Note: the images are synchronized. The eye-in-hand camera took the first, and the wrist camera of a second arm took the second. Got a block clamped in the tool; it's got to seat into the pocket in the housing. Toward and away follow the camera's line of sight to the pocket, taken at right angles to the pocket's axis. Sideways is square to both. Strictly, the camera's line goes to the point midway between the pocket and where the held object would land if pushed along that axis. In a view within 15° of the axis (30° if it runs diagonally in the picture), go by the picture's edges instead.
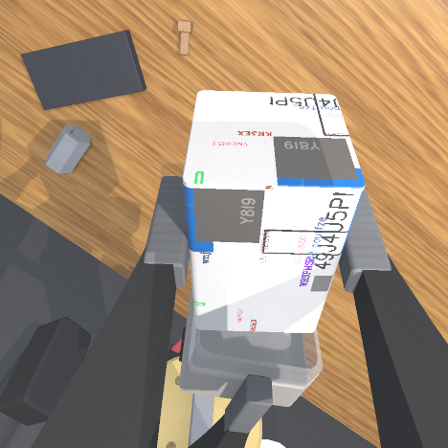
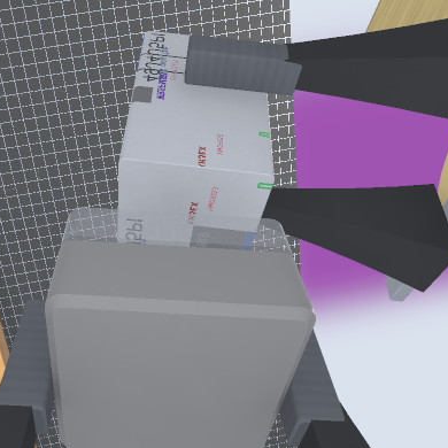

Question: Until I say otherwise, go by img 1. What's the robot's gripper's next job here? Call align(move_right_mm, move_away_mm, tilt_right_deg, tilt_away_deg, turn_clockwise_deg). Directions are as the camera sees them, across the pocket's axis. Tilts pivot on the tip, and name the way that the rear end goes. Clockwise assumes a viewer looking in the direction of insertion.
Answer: align(5.8, 7.9, 11, 10, 1)

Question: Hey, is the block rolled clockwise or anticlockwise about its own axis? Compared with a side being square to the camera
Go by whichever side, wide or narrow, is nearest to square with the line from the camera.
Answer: anticlockwise

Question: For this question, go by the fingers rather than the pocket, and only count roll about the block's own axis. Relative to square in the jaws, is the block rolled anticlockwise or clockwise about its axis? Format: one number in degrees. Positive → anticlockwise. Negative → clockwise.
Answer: 0

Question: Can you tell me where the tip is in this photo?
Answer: [254, 280]

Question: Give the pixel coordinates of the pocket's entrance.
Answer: [258, 306]

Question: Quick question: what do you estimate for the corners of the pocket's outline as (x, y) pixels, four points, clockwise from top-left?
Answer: [208, 252], [304, 271], [319, 370], [198, 351]

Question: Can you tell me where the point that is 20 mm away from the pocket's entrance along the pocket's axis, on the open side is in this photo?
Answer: [276, 274]

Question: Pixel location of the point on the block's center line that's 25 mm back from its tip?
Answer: [259, 231]

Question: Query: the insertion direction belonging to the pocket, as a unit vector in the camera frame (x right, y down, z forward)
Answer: [-0.27, 0.74, 0.61]

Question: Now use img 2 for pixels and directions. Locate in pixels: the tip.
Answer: [187, 223]

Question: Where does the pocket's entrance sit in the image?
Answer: [167, 296]

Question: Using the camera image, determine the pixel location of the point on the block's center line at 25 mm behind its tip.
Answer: [191, 162]

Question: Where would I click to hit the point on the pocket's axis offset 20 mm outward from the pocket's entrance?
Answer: [166, 250]

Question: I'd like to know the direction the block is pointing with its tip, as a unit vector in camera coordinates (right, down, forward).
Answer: [-0.09, 0.83, -0.56]

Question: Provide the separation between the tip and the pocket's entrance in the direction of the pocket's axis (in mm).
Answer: 20.7 mm

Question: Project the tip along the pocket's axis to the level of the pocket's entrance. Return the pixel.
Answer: [191, 270]

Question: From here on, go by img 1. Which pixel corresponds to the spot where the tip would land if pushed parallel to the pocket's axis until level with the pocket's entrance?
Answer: [237, 313]

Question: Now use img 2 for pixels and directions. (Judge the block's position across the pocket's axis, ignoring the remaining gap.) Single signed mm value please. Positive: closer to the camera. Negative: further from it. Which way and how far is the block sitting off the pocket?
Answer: 7.7

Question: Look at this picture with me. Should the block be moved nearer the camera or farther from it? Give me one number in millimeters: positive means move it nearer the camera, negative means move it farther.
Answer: -7.7 mm
